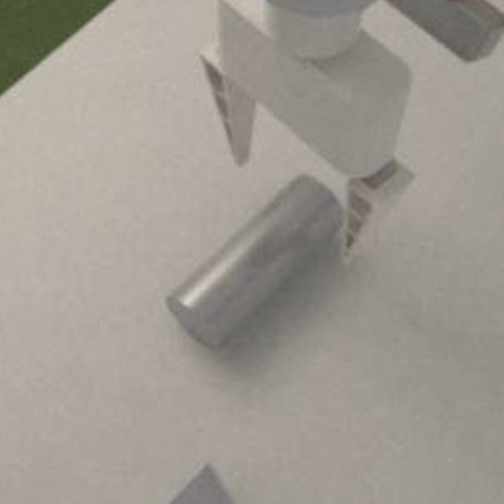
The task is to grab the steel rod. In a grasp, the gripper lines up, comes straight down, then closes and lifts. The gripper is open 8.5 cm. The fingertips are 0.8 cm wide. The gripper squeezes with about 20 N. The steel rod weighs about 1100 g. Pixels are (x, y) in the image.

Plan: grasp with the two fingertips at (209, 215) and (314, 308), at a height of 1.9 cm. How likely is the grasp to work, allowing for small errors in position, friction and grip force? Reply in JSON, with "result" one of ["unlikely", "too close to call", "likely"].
{"result": "likely"}
